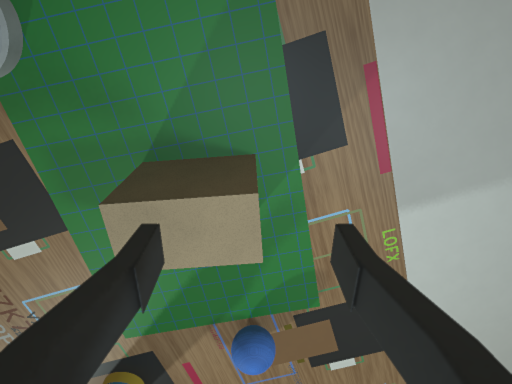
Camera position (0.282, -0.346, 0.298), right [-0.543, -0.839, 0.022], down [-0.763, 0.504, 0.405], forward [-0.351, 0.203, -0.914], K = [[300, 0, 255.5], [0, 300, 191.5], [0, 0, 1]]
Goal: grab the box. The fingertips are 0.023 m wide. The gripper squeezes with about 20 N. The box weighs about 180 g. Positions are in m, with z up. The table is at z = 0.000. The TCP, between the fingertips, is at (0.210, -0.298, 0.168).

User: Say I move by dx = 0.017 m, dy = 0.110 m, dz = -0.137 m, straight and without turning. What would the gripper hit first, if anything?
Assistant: The box

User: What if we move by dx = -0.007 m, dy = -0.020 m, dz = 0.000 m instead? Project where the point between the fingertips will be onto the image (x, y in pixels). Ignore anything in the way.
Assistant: (288, 233)

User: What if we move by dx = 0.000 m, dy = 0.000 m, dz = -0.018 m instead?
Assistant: (248, 225)
